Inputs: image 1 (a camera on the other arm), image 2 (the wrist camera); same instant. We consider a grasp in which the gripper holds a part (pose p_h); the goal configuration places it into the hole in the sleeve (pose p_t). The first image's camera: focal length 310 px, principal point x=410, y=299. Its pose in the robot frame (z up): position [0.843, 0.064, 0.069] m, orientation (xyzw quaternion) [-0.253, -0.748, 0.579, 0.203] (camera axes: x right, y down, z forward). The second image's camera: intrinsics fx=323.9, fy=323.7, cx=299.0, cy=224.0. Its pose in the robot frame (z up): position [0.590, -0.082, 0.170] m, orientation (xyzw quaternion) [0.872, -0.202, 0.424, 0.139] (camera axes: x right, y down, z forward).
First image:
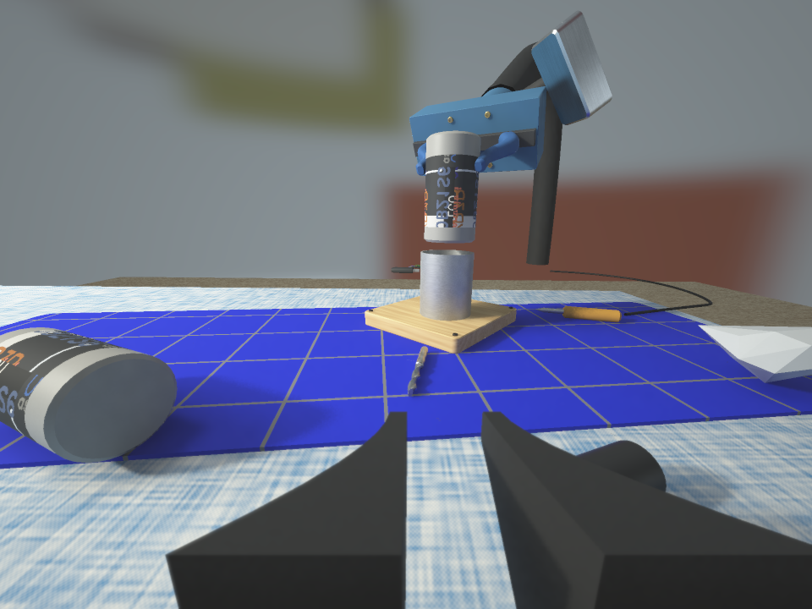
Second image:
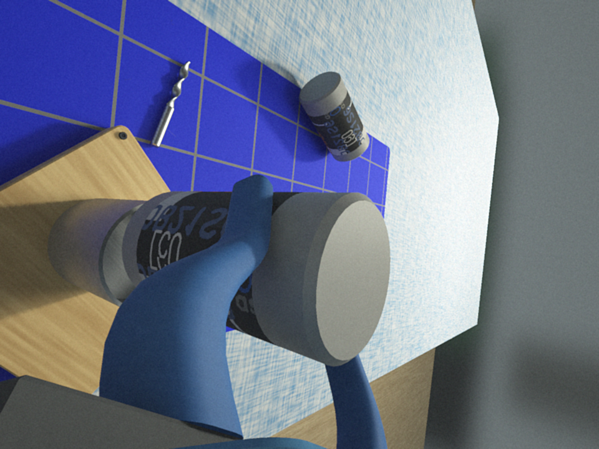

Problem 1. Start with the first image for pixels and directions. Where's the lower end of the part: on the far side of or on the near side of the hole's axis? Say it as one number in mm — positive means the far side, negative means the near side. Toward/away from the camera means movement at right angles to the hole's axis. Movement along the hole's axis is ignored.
-6.4

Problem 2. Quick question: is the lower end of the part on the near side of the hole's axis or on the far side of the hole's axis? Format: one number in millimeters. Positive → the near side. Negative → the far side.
6.4

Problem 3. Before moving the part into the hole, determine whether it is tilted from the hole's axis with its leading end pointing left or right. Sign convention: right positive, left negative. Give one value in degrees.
0
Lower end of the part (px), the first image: x=449, y=241
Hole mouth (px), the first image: x=447, y=252
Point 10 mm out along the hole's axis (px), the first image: x=447, y=241
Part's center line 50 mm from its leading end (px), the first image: x=451, y=180
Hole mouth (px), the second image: x=160, y=257
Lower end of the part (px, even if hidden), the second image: x=175, y=245
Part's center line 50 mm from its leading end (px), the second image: x=265, y=261
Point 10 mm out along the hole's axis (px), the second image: x=173, y=260
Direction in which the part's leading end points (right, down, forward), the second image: [-0.80, -0.07, 0.60]
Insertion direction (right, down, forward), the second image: [-0.80, -0.07, 0.60]
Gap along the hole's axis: 10.1 mm
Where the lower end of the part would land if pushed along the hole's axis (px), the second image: x=161, y=242
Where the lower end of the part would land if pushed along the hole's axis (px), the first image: x=448, y=252
